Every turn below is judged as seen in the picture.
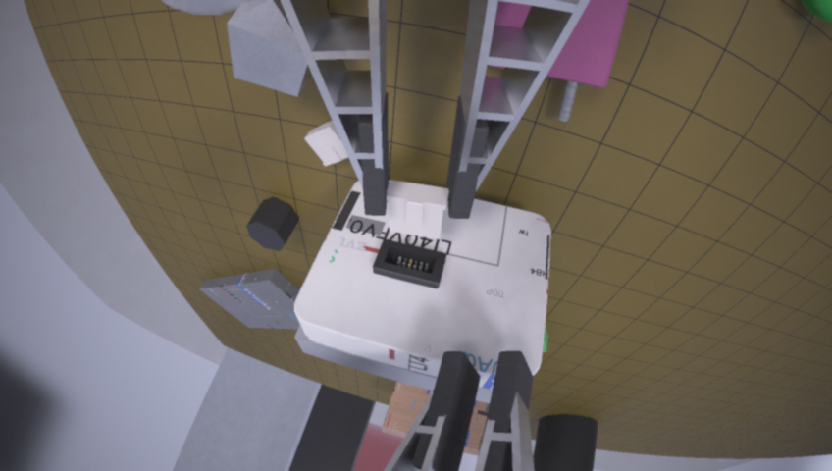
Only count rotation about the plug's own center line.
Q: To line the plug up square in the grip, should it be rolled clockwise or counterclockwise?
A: Counterclockwise
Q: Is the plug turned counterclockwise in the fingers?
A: No
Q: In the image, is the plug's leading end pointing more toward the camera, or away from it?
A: Away
